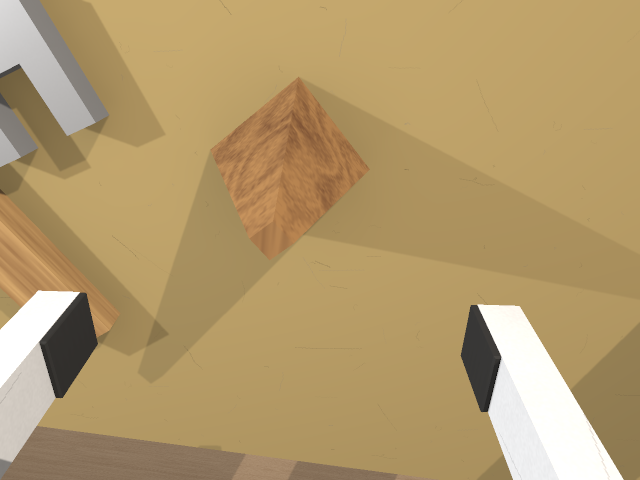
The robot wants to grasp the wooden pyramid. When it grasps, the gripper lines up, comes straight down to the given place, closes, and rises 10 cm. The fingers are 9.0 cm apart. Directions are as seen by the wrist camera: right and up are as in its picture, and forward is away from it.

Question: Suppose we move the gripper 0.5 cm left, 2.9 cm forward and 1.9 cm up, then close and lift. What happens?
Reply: It's held firmly, and lifts cleanly.

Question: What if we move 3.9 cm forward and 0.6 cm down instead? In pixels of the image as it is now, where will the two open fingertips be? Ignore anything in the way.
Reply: (148, 317) and (429, 326)
